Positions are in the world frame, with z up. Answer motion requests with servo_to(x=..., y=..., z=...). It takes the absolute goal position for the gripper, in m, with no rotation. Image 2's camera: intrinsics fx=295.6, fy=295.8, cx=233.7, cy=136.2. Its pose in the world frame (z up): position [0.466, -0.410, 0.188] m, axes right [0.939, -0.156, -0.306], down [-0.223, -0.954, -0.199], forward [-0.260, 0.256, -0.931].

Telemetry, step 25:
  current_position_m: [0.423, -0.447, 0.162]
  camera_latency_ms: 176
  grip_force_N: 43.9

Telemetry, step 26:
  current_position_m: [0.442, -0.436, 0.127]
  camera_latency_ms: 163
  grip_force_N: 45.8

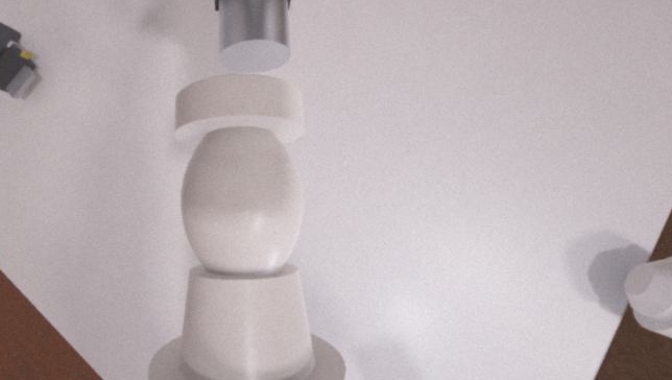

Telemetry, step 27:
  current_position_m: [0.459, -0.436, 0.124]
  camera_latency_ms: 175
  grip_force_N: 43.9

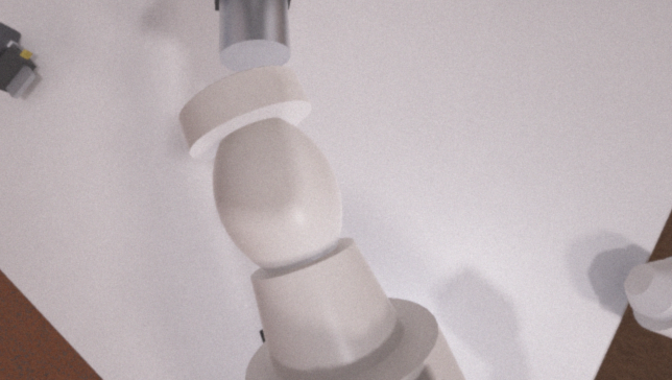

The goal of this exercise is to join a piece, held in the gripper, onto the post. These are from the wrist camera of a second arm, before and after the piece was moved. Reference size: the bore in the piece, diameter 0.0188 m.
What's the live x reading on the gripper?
0.459
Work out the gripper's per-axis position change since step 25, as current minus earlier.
[0.036, 0.011, -0.038]
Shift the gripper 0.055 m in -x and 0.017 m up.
servo_to(x=0.404, y=-0.436, z=0.141)
